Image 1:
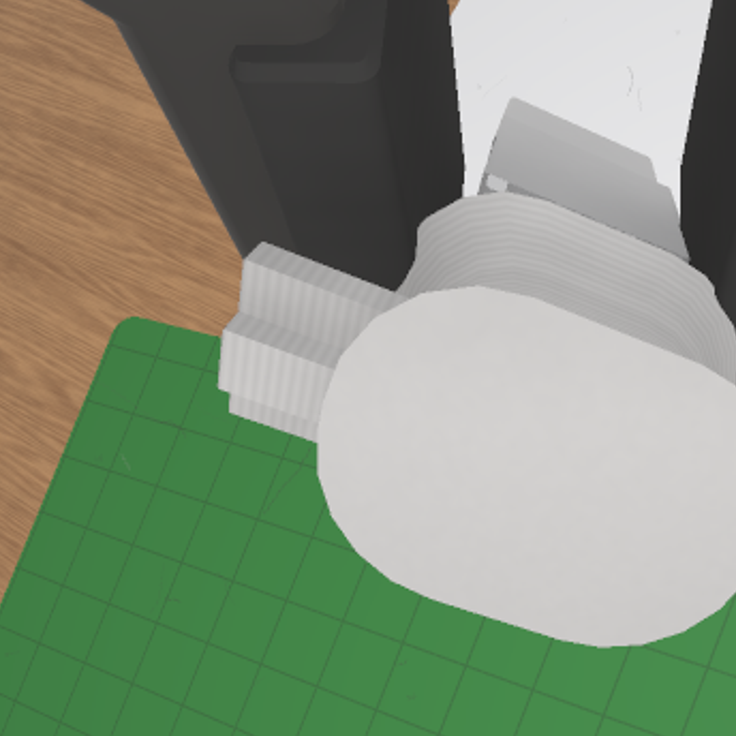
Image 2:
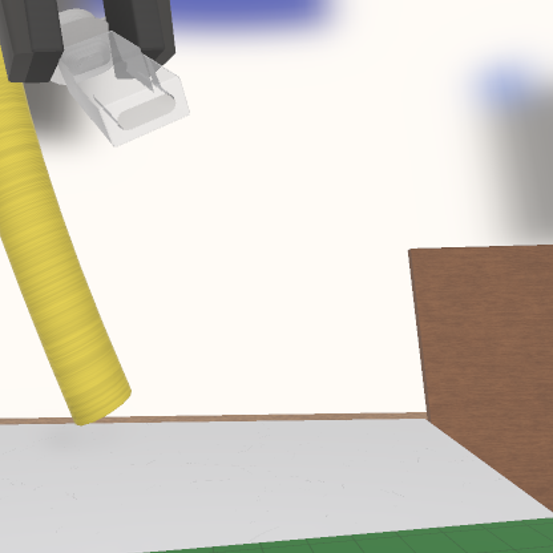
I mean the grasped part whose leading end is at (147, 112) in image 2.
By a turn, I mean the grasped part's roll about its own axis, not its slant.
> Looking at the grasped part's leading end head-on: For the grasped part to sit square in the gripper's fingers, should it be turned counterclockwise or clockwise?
Clockwise
